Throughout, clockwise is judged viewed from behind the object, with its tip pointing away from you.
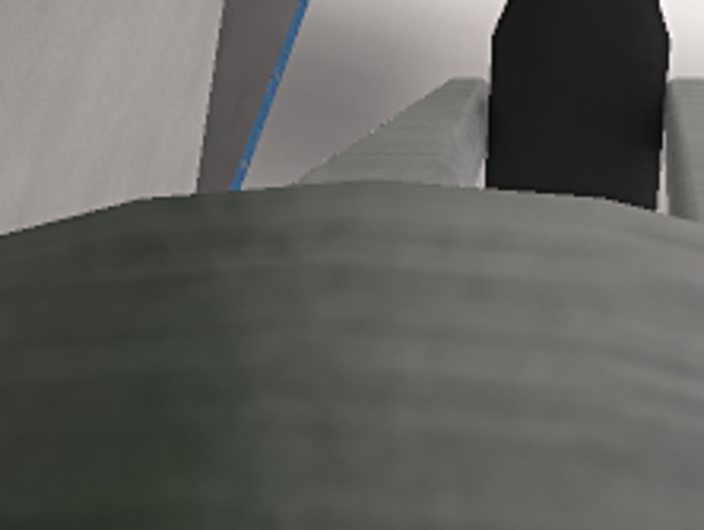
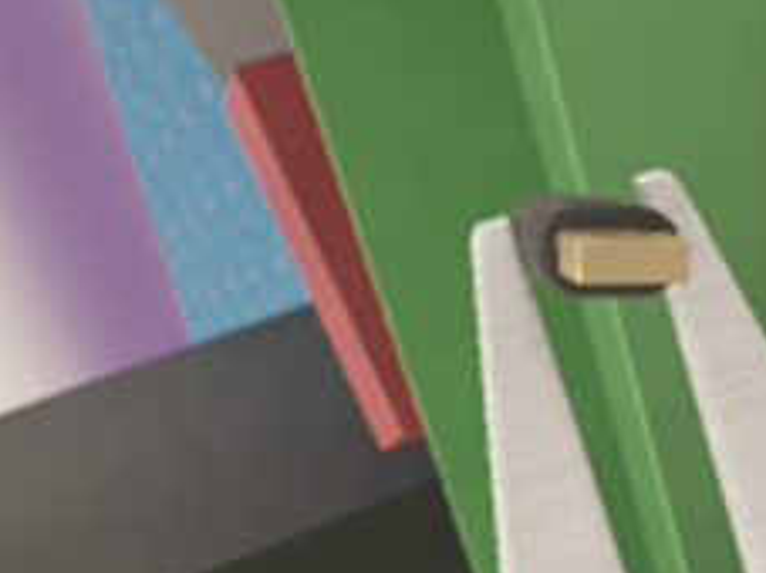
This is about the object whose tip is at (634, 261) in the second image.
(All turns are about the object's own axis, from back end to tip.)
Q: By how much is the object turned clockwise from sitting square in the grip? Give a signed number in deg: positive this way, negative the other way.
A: -17
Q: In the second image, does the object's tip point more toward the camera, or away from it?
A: Toward
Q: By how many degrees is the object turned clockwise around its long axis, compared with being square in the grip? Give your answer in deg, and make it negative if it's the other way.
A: -17
